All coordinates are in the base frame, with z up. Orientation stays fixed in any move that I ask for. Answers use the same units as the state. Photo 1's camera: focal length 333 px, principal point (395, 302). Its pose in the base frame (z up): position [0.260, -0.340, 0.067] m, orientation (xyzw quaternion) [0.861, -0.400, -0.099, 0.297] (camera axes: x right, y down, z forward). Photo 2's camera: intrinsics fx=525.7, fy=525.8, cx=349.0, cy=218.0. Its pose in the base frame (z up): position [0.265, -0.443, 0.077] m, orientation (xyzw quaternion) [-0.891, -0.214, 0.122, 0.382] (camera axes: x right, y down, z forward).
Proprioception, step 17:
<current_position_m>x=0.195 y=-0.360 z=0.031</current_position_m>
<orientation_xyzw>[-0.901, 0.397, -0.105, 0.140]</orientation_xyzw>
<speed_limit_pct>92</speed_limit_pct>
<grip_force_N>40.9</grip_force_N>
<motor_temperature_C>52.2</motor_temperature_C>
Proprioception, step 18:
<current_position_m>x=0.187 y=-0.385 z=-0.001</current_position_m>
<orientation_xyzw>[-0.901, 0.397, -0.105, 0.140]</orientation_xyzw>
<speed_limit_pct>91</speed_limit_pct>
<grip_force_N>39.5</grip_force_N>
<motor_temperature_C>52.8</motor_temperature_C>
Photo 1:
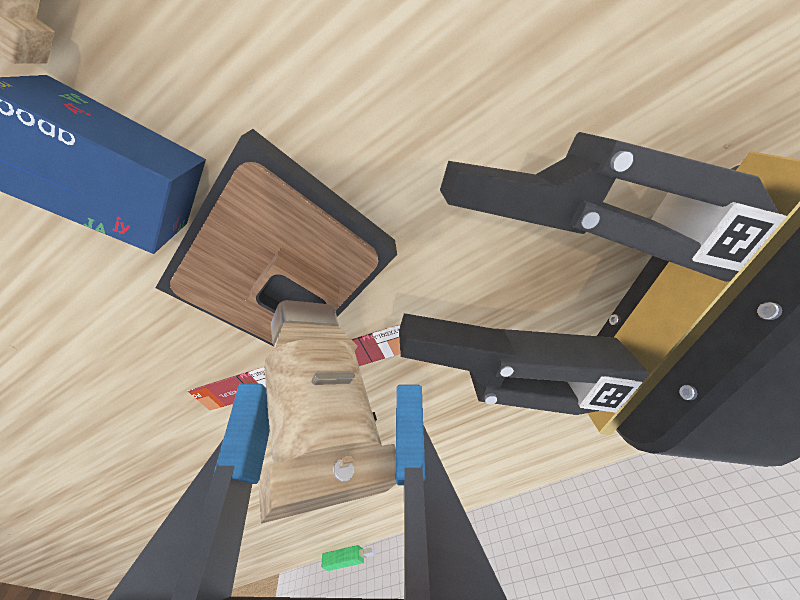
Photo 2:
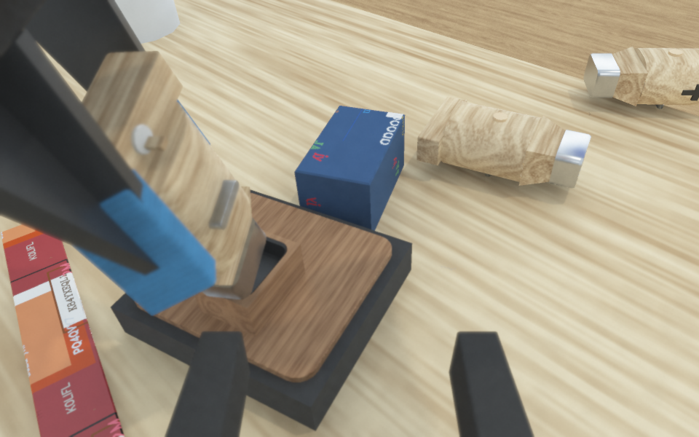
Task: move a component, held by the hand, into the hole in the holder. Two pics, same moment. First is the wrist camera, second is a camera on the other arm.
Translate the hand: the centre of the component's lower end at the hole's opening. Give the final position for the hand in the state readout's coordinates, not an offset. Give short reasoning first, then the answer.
Now at x=0.187 y=-0.385 z=-0.001
Move by x=-0.001 y=0.005 z=-0.005
x: 0.187 - 0.001 = 0.186
y: -0.385 + 0.005 = -0.380
z: -0.001 - 0.005 = -0.006
Answer: x=0.186 y=-0.380 z=-0.006
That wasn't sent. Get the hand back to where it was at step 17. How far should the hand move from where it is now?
x=0.008 y=0.025 z=0.032
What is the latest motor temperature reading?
52.8 C
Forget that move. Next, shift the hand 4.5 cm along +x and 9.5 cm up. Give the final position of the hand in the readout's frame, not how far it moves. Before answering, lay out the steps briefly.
Now at x=0.187 y=-0.385 z=-0.001
Move by x=0.045 y=0.000 z=0.095
x: 0.187 + 0.045 = 0.232
y: -0.385 + 0.000 = -0.385
z: -0.001 + 0.095 = 0.094
Answer: x=0.232 y=-0.385 z=0.094
